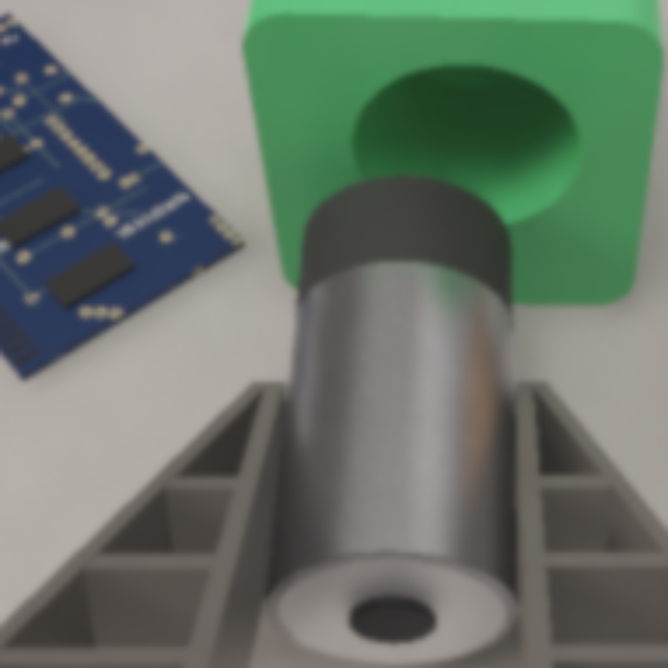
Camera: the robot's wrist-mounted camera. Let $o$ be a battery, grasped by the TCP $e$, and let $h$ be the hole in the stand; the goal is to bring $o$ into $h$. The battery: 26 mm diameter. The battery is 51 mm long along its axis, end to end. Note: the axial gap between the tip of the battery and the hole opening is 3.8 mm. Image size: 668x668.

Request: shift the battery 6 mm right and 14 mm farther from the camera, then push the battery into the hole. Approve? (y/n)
No. That move goes the wrong way. Tilt the battery's back end 2° left, pivoting on its tip. Shift the battery 6 mm right and 14 mm closer to the camera. Then guide it straight in.
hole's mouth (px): (466, 151)
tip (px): (407, 245)
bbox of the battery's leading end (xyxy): [302, 173, 510, 308]
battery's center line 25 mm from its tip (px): (400, 412)
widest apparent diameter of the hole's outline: 229 px
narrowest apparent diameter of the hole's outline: 162 px
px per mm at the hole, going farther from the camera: 5.9
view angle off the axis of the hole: 45°
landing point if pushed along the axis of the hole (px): (409, 222)
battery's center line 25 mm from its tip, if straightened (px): (392, 411)
